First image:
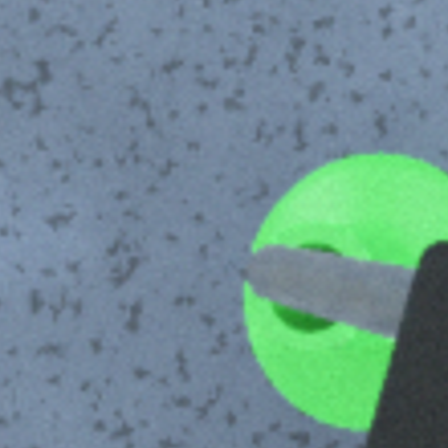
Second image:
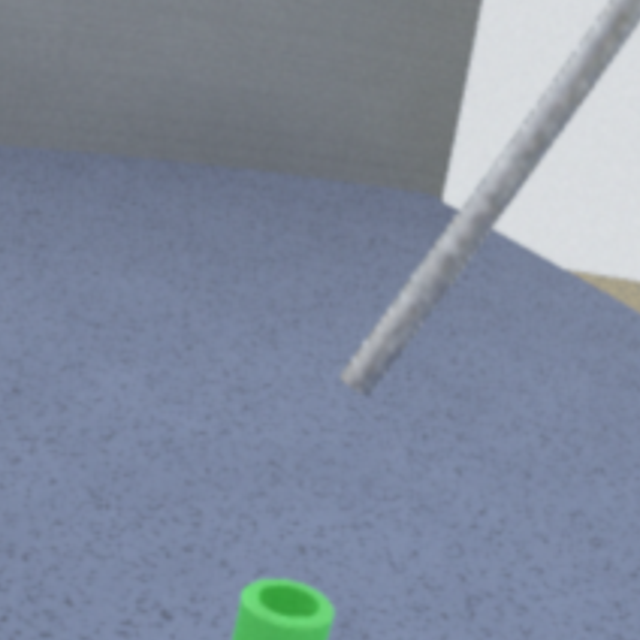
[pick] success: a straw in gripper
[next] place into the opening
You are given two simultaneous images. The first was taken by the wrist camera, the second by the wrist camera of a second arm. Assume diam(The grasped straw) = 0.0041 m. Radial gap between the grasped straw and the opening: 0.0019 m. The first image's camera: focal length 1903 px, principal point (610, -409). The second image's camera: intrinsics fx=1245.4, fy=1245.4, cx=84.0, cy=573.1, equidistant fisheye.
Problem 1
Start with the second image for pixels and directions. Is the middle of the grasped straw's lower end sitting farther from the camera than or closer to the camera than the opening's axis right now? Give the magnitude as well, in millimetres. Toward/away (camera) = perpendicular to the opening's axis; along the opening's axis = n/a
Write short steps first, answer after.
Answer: Leading end at (354, 385), opening at (288, 601)
Gap along the axis ≈ 28.1 mm
Pushed straight in, it lands at (304, 598)
Its miss has a component of 6.4 px farther from the camera
Scale that way ≈ 3.84 px/mm
Offset = 6.4 / 3.84 = 1.7 mm
Answer: Farther, 1.7 mm
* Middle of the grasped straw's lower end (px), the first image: (272, 271)
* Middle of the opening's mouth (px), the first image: (311, 287)
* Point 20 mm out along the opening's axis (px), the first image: (264, 286)
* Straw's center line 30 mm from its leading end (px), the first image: (364, 293)
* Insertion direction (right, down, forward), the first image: [0.04, 0.35, 0.94]
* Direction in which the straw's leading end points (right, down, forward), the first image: [-0.35, 0.27, 0.89]
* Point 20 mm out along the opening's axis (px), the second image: (323, 451)
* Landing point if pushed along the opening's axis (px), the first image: (336, 275)

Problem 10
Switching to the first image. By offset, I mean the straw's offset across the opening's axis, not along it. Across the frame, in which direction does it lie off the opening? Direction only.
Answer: right
